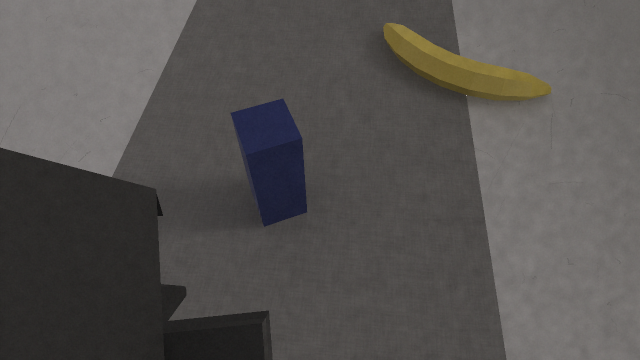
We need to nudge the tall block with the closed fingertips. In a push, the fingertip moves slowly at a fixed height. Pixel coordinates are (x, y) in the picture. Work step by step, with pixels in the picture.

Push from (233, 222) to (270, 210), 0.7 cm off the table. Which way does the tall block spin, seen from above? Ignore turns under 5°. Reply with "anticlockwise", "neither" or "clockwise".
Center of mass: (272, 167)
Looking along the push, its line passes 0.9 cm right of the center of mass.
Pushing on the right turns it counterclockwise.
Answer: anticlockwise
